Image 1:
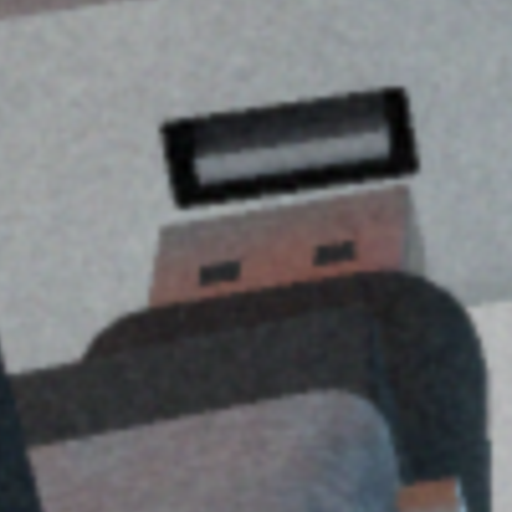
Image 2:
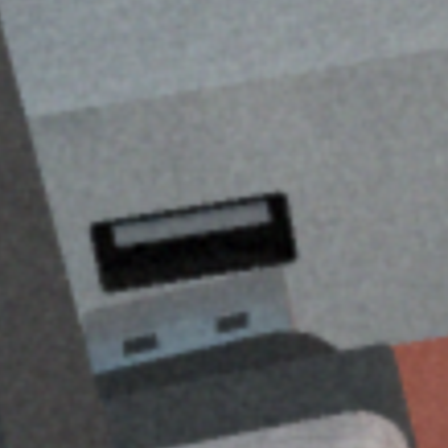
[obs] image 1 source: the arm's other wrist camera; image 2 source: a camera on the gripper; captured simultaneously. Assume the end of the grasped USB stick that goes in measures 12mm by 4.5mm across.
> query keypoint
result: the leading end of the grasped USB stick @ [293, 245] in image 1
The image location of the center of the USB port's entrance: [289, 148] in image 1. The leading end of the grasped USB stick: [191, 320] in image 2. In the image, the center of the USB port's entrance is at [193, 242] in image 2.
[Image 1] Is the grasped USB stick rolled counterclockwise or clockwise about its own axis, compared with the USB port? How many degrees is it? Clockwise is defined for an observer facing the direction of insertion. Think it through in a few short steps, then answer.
Across its tip, its midline runs from [168, 266] to [419, 223]
Matched to the USB port, that would run from [167, 260] to [420, 229]
So it's rolled about 3° counterclockwise
Answer: 3° counterclockwise
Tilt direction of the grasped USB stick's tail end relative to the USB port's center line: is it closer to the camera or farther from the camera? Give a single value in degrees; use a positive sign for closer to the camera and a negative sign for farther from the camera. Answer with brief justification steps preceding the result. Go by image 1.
If it were straight, the grasped USB stick would be seen about 28° from end-on
It's seen about 29° from end-on
Its tail end leans 29 - 28 = 1° farther from the camera, so its tip points closer to the camera
Answer: -1
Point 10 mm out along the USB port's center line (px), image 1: [291, 246]
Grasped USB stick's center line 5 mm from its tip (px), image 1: [288, 299]
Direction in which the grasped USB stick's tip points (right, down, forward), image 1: [0.07, -0.25, 0.97]
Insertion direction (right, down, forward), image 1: [0.02, -0.24, 0.97]
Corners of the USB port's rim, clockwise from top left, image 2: [87, 223], [286, 190], [299, 262], [102, 294]
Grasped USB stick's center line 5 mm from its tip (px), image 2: [194, 363]
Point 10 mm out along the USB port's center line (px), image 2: [192, 322]
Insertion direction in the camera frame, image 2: [-0.02, -0.23, 0.97]
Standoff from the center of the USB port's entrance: 9.8 mm
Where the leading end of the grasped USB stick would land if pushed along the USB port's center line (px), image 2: [192, 242]
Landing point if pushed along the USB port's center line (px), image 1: [291, 148]
